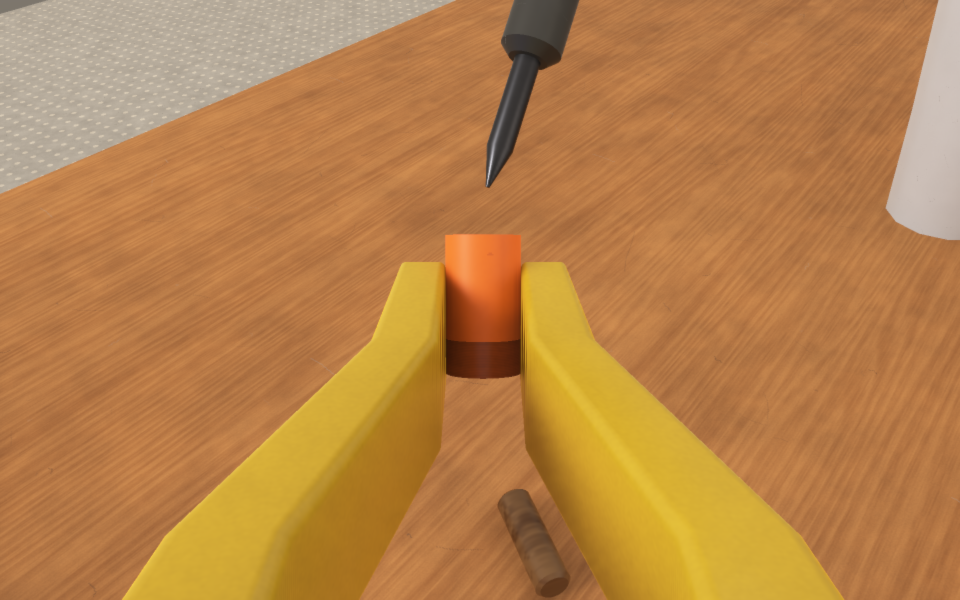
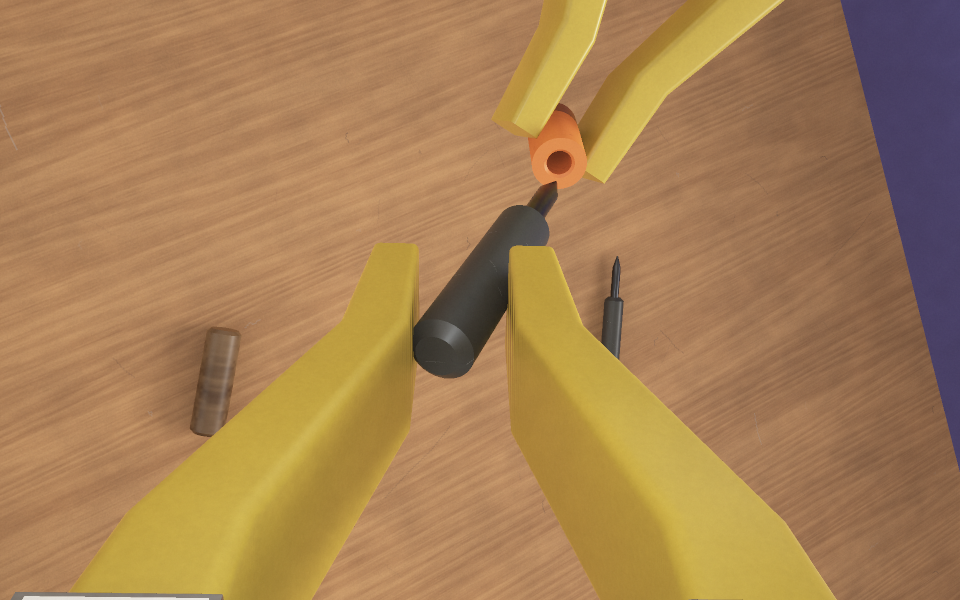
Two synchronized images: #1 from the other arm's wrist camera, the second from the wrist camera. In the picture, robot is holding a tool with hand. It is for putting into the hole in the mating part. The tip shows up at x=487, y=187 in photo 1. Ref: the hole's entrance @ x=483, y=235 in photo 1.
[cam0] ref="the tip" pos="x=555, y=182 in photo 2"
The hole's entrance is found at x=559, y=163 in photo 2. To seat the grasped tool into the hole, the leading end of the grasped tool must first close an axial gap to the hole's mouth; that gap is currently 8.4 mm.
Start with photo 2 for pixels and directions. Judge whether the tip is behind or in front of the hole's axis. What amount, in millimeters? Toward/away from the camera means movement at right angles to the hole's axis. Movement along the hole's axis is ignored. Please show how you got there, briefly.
Photo 2: tip at x=555, y=182, hole at x=559, y=163
Photo 1: tip at x=487, y=187, hole at x=483, y=235
Let g be the gap along the axis, d the offset away from photo 2's camera, and s the offset to the right in photo 2
s ≈ -1.7 mm
In photo 2 it looks 3.9 mm out along the axis: 0.41 g + 0.91 d + 0.01 s = 3.9
In photo 1 it looks 8.3 mm out along the axis: 1.0 g - 0.01 d + 0.01 s = 8.3
Solving: g = 8.3 mm, d = 0.6 mm
Final answer: 0.6 mm behind

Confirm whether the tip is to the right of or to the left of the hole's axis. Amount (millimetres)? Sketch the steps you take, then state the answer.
Tip at x=555, y=182, hole at x=559, y=163
Gap along the axis ≈ 8.4 mm
Pushed straight in, it lands at x=552, y=167
Its miss has a component of 7.3 px to the left
Scale that way ≈ 4.24 px/mm
Offset = 7.3 / 4.24 = 1.7 mm
Final answer: 1.7 mm left

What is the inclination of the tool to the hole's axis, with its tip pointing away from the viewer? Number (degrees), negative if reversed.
7

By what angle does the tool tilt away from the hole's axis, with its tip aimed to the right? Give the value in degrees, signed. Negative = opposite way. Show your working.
Tip at x=555, y=182
50 mm back along its center line: x=484, y=286
If it were straight, that would be at x=579, y=302
The difference has a component of 89.2 px to the left
At about 5.57 px/mm, that's 89.2 / 5.57 = 16.0 mm
Its tail end leans asin(16.0 / 50) = 19° that way, so its tip points to the right
Final answer: 19
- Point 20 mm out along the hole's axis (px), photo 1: x=483, y=118
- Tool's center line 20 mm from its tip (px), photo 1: x=520, y=81
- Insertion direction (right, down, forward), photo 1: [0.00, 1.00, 0.06]
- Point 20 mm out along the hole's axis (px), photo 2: x=567, y=201
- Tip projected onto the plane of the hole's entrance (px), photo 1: x=487, y=235

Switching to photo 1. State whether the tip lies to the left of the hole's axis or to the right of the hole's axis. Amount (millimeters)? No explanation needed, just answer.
0.8 mm right

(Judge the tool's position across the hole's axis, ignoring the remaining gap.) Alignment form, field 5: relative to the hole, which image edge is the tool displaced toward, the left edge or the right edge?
Right edge
